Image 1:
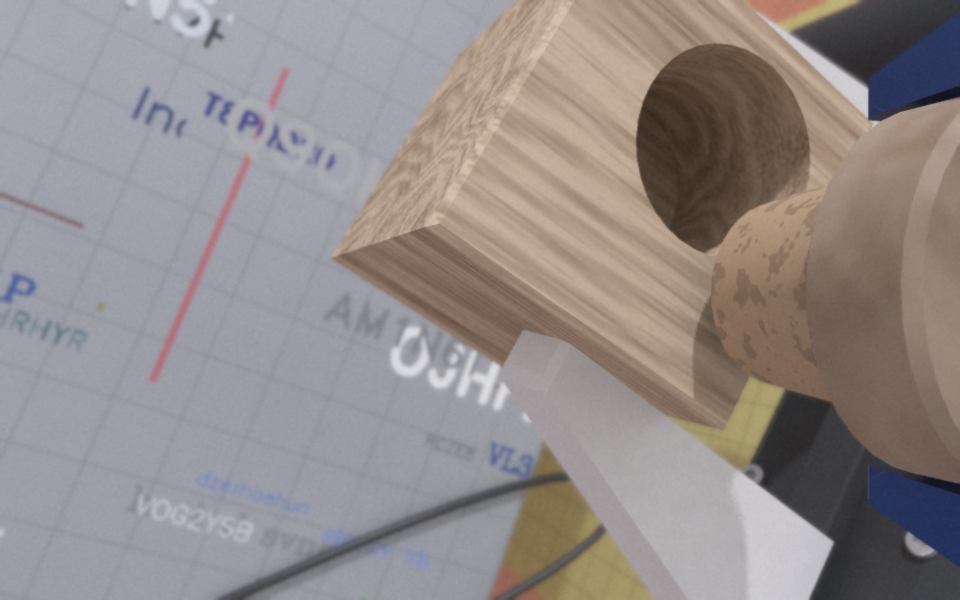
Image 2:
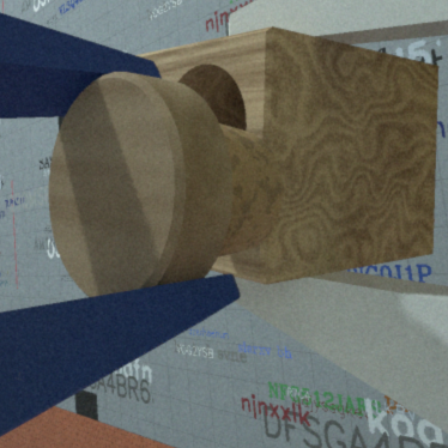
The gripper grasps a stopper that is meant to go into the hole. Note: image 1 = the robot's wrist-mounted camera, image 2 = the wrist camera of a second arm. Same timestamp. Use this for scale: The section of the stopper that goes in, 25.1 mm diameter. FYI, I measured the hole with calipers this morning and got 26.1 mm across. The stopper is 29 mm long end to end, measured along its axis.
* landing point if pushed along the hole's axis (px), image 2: (247, 189)
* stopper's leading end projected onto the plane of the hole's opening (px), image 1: (763, 294)
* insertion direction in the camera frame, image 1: [-0.36, 0.00, 0.93]
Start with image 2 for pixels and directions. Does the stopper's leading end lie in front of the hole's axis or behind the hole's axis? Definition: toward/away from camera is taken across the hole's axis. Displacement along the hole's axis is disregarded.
in front
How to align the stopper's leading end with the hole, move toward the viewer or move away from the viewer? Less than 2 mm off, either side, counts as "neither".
away
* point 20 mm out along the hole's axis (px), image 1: (867, 111)
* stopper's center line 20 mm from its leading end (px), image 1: (948, 291)
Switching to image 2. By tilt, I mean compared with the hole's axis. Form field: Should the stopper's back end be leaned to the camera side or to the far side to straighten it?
The back end should be leaned 2.7° to the far side.
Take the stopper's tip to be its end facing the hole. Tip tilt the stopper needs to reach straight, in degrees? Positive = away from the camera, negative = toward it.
-2.7°
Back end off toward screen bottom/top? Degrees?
Toward screen top, 2.0°
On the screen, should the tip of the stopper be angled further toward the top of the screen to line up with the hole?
Yes
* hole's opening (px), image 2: (201, 127)
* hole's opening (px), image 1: (727, 151)
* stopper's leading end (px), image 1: (782, 293)
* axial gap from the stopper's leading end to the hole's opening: 3 mm
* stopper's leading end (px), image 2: (235, 190)
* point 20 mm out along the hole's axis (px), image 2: (118, 122)
